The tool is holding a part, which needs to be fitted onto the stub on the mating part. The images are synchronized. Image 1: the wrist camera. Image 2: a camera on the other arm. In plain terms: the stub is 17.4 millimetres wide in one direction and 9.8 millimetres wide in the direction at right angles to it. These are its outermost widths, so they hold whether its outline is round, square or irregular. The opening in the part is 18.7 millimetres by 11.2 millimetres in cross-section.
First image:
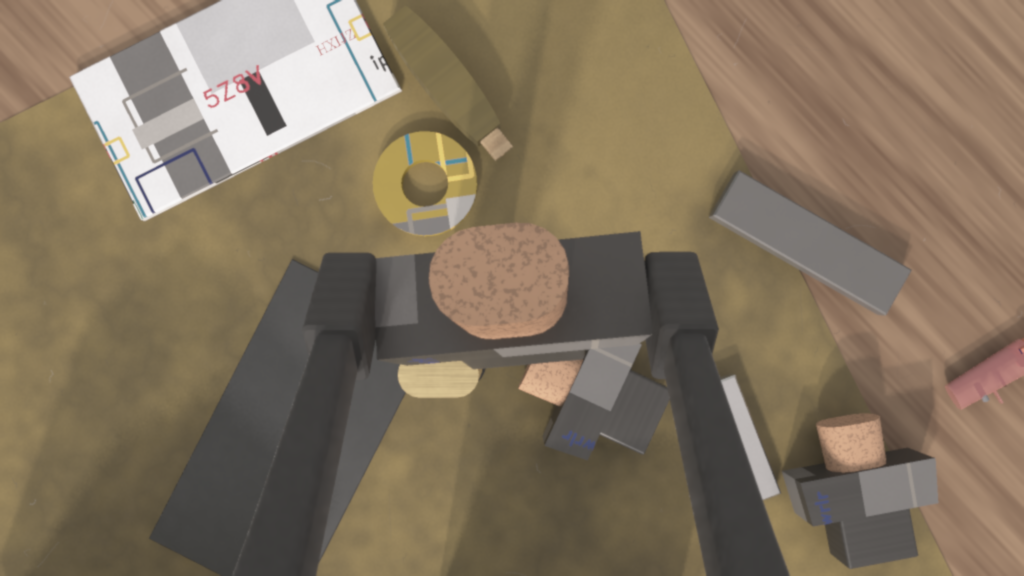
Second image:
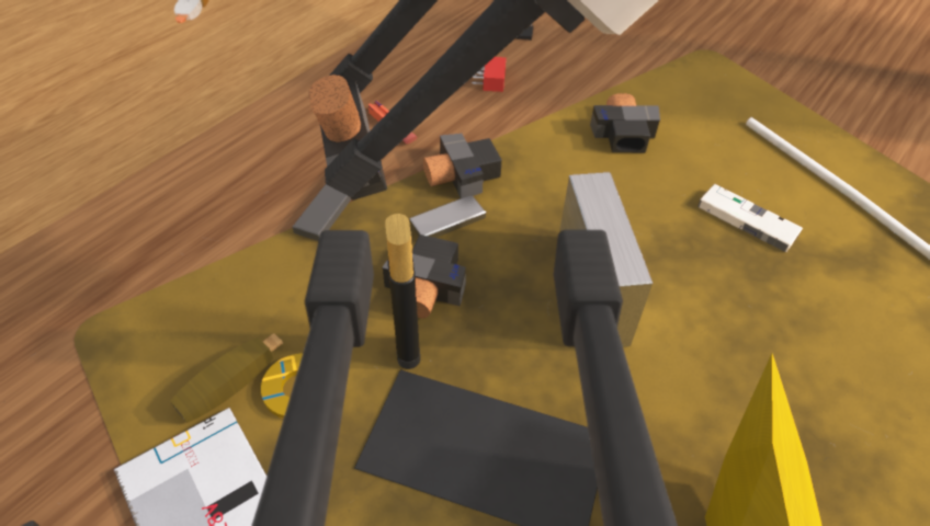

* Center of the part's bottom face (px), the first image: [524, 326]
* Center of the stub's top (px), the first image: [438, 374]
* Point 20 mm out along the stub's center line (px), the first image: [428, 385]
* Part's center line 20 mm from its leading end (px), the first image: [514, 307]
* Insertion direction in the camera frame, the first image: [0.00, 0.01, 1.00]
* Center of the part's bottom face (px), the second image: [365, 175]
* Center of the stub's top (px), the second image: [397, 228]
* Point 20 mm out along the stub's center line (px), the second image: [395, 193]
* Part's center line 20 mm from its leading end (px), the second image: [350, 141]
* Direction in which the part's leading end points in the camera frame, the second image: [0.17, 0.54, 0.82]
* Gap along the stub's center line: 14.1 mm
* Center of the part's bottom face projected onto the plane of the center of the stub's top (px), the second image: [368, 200]
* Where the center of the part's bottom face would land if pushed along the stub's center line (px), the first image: [522, 323]

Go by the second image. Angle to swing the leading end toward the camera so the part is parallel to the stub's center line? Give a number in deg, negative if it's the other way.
6

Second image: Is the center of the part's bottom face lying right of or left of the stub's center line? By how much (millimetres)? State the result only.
10.8 mm left

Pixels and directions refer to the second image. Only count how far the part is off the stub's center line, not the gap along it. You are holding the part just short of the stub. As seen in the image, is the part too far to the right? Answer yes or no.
No

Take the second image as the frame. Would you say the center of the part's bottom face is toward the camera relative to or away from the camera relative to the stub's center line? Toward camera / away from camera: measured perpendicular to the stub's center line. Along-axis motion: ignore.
Away

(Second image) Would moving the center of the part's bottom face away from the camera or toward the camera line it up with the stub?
Toward

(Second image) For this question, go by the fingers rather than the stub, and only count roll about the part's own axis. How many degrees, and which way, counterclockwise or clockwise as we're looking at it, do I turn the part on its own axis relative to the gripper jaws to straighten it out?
4 degrees clockwise

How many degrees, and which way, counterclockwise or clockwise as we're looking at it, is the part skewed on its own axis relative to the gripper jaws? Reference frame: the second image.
4 degrees counterclockwise

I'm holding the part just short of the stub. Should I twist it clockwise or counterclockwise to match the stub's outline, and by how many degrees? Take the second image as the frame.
Clockwise, 5 degrees.

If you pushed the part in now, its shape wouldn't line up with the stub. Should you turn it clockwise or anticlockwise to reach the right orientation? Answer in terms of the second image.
Turn it clockwise.

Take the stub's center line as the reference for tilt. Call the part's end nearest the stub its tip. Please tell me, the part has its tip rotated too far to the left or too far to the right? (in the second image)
Too far to the right.

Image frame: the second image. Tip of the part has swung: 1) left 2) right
2

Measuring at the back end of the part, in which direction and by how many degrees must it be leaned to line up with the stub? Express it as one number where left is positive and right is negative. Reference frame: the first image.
-6°
